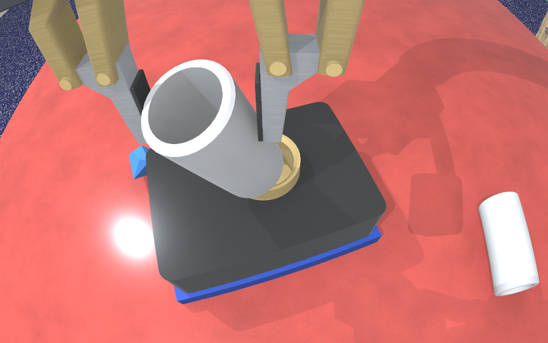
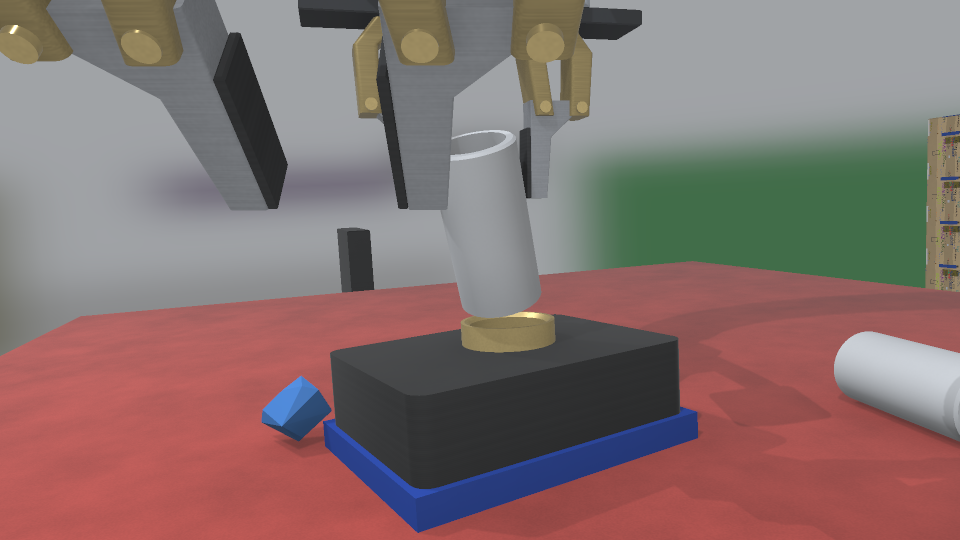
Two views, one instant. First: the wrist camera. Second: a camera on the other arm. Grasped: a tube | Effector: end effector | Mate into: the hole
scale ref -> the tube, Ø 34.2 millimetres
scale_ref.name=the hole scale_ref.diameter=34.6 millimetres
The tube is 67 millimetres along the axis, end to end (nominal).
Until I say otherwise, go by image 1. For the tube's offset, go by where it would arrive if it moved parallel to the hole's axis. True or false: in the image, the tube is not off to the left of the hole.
False
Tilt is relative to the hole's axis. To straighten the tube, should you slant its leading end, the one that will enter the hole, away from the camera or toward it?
toward
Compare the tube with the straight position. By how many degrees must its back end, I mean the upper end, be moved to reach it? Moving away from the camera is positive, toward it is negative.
+16°
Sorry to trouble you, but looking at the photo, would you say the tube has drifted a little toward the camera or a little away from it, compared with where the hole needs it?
toward
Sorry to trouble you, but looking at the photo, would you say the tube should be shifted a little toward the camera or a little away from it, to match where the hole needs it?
away
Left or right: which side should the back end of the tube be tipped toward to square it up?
Right
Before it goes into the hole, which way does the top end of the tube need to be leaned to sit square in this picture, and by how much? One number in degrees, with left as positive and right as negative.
-14°
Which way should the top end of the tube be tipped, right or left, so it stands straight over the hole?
It should be tipped right.
